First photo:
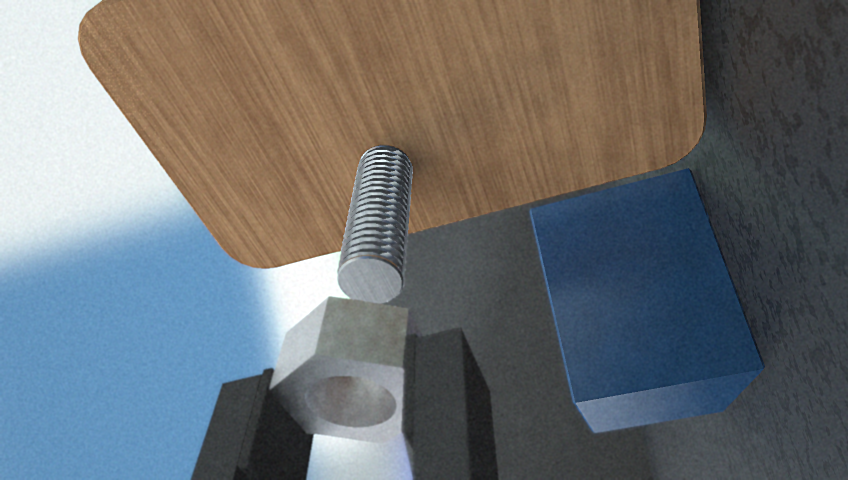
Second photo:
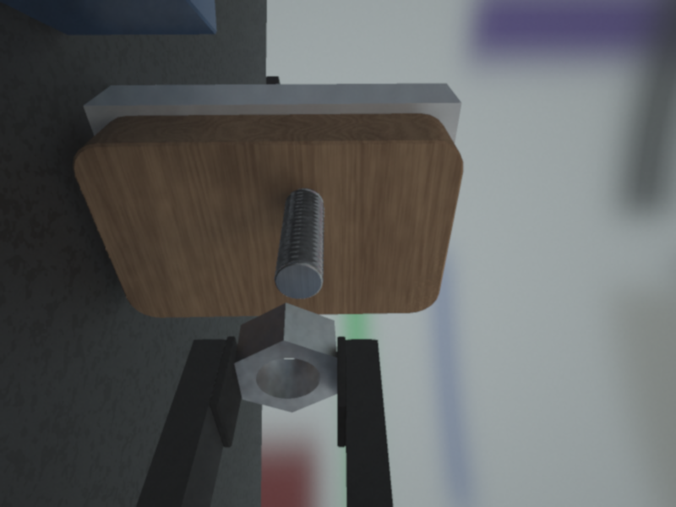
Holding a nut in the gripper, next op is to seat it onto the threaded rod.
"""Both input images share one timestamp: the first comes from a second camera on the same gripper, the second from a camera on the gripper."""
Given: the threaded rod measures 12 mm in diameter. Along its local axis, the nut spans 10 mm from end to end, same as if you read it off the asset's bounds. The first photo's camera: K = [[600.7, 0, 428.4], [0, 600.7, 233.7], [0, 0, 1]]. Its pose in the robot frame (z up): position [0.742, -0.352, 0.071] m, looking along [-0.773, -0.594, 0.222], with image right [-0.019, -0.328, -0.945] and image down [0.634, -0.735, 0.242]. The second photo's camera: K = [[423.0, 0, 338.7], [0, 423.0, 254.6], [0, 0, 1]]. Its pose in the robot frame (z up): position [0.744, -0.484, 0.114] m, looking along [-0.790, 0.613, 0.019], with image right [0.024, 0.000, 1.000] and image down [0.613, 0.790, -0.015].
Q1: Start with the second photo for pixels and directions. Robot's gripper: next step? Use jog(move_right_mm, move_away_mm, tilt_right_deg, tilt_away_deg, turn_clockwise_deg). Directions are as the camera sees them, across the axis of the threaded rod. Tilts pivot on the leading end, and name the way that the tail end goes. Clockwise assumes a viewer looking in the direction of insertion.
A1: jog(0.9, -2.6, -2, 2, 0)
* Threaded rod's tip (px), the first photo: (369, 282)
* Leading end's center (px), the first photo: (361, 342)
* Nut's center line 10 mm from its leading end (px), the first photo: (351, 401)
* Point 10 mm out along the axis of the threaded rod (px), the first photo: (363, 326)
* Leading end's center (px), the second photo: (289, 340)
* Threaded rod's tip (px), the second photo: (298, 282)
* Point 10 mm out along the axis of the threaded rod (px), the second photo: (296, 312)
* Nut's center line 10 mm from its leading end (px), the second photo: (288, 378)
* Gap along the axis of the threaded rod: 15.8 mm
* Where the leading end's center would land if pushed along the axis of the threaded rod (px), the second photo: (294, 290)
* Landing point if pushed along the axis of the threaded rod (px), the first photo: (371, 270)
